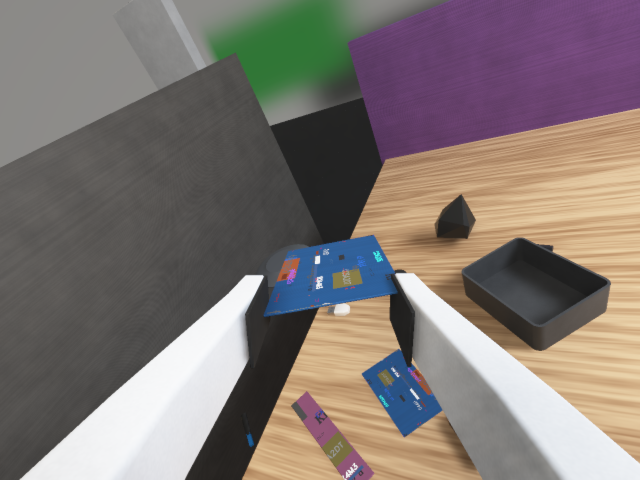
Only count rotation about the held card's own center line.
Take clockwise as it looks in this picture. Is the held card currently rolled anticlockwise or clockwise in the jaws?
anticlockwise
